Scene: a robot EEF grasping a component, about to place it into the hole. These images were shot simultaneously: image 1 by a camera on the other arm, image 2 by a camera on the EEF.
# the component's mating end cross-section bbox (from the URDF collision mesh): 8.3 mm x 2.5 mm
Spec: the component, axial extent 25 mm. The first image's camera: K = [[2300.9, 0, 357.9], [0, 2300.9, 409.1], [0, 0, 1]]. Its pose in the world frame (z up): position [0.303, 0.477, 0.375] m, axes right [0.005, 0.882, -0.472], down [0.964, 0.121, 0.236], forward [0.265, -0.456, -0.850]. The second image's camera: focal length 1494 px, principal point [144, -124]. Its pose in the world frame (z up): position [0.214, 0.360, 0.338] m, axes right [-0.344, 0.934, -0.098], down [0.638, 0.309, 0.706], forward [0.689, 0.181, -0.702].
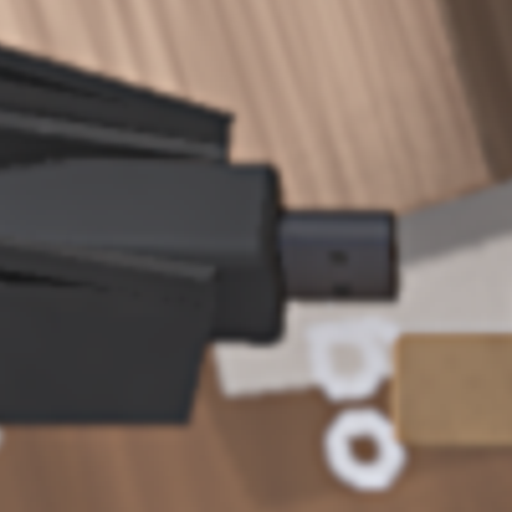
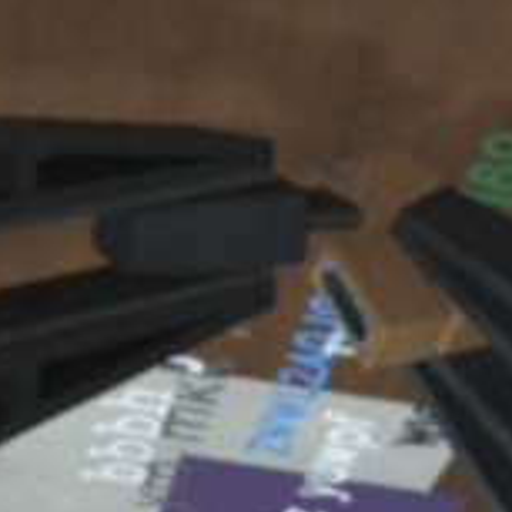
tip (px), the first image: [397, 257]
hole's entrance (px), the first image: [396, 389]
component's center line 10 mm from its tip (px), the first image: [231, 254]
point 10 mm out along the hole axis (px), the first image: [223, 387]
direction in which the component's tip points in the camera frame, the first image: [1.00, 0.02, -0.09]
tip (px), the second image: [341, 207]
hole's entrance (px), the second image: [344, 302]
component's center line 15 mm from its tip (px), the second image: [209, 220]
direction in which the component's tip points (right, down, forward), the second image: [0.90, 0.02, 0.44]
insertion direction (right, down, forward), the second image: [0.89, -0.01, 0.46]
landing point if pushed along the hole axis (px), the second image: [343, 207]
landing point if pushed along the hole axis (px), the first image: [401, 257]
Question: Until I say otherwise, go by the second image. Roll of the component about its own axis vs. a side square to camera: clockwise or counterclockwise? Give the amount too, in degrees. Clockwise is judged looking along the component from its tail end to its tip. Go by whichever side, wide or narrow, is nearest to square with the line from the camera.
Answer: 19 degrees clockwise
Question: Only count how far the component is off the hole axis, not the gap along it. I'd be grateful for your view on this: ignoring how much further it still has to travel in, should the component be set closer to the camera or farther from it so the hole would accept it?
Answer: farther
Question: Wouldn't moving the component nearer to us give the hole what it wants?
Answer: No
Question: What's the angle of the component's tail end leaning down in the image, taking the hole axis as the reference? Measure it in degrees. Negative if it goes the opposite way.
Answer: -2
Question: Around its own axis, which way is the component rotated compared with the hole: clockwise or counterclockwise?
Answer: counterclockwise
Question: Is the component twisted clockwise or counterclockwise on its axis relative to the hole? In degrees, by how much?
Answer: 31 degrees counterclockwise
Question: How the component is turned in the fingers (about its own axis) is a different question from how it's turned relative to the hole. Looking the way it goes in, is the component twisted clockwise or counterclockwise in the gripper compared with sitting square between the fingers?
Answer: It's twisted clockwise in the gripper.
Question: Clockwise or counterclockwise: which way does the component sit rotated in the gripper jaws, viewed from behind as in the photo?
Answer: Clockwise
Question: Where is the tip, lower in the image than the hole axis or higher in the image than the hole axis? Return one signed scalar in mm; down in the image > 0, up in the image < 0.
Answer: -9.1
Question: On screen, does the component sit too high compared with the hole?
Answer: Yes
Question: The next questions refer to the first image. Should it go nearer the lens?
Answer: Yes
